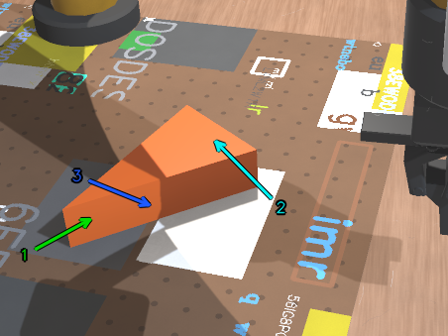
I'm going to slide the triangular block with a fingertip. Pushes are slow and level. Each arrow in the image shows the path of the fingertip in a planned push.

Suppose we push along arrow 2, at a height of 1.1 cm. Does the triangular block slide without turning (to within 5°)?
No.
